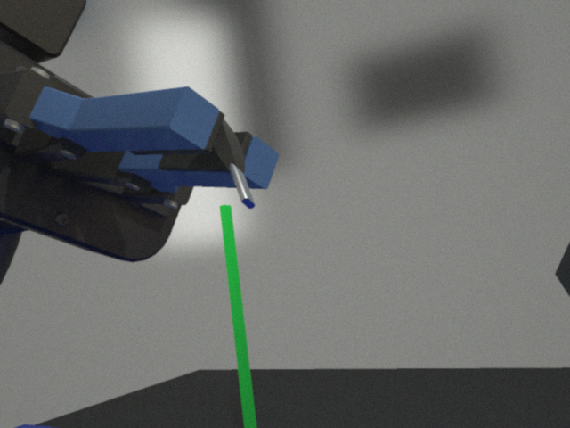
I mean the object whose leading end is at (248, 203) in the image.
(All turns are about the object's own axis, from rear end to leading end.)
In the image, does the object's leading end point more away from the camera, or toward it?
Toward
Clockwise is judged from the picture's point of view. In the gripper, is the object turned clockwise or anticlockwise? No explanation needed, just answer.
Clockwise
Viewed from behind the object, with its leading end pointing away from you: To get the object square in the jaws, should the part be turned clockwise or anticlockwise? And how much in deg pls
Clockwise, 10°
